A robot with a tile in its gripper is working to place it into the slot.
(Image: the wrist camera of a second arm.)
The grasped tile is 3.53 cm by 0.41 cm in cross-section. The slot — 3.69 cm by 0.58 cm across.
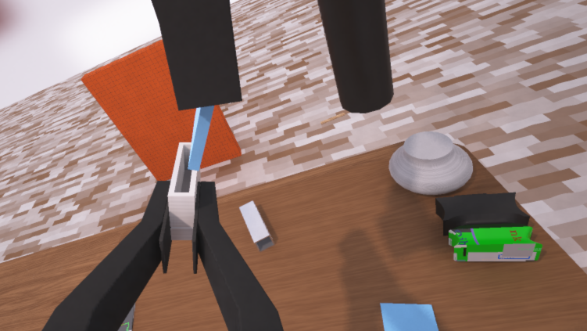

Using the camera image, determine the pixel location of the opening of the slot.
(185, 165)

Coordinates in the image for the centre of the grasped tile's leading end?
(196, 141)

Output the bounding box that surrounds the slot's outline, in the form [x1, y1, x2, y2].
[174, 144, 195, 192]

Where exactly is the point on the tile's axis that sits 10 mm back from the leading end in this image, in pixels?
(200, 121)

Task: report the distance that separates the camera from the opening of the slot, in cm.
13.7 cm

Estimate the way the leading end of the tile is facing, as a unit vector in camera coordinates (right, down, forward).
[-0.21, 0.76, 0.62]

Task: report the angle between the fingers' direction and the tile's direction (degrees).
27

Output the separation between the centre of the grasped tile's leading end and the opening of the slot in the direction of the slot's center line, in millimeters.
12.1

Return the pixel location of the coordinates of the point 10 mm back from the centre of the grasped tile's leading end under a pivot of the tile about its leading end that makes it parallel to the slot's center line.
(196, 119)

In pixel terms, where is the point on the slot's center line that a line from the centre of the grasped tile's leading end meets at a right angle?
(184, 141)

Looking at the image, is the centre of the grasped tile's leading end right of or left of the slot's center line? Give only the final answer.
Right

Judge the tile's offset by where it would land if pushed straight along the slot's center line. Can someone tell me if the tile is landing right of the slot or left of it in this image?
It's landing right of it.

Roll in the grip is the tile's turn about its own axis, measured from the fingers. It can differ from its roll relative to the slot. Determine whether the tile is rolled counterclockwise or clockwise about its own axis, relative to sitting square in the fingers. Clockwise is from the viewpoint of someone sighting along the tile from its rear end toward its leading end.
Counterclockwise

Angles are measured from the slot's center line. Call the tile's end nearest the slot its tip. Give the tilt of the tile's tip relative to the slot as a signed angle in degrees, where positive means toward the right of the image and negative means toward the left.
-10°

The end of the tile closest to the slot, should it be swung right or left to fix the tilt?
It should be swung right.

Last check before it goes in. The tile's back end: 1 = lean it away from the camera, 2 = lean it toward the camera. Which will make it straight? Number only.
1
